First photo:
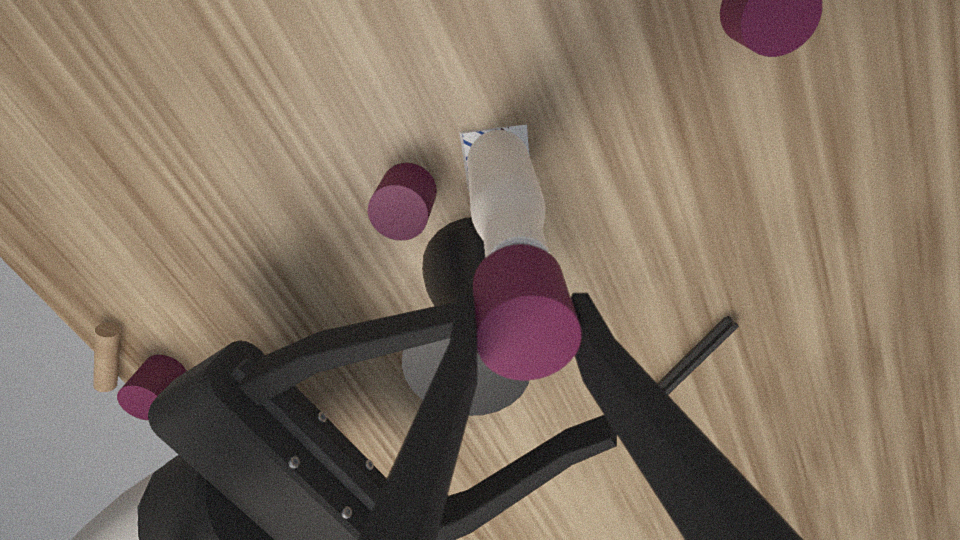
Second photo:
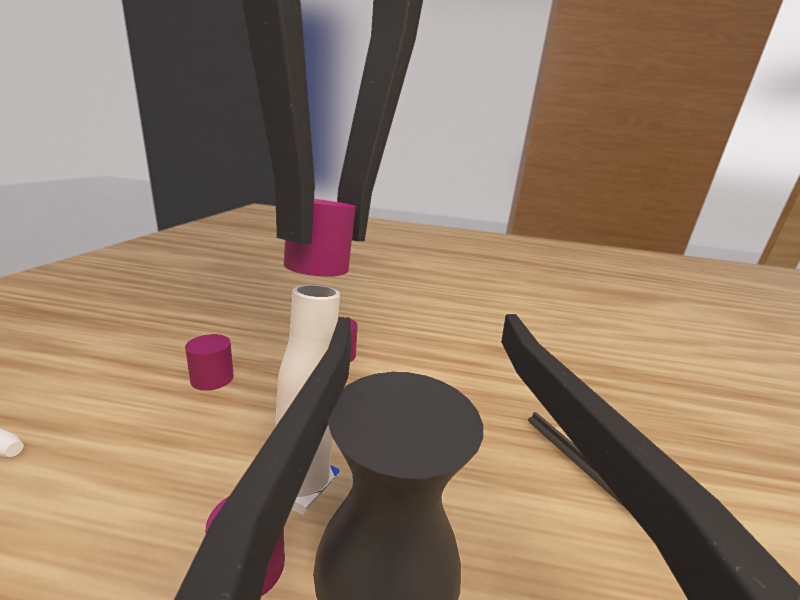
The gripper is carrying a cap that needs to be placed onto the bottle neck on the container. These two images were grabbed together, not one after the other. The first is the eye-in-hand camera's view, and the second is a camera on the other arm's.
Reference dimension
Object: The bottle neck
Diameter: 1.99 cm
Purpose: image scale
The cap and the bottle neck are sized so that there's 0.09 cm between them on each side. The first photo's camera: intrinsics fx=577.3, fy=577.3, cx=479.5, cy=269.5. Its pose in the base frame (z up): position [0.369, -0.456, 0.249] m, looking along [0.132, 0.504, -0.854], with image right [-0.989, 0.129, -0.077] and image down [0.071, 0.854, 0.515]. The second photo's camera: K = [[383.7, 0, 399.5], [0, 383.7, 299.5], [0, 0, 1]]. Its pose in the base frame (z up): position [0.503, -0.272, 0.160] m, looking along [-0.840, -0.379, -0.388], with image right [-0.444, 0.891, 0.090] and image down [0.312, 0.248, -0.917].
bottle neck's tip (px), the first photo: [519, 265]
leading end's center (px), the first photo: [518, 283]
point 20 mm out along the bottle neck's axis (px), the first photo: [526, 301]
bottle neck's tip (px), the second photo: [316, 291]
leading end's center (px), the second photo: [316, 268]
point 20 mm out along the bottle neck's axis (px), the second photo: [320, 244]
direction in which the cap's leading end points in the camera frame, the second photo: [-0.14, 0.95, 0.29]
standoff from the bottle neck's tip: 10.2 mm
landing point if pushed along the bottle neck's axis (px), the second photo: [314, 291]
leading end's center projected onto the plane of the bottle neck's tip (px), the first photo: [514, 266]
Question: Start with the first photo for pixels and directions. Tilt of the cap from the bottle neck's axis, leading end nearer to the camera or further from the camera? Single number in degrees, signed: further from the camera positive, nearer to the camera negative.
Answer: 0
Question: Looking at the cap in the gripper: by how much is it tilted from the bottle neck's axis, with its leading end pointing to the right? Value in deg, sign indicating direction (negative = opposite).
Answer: 0
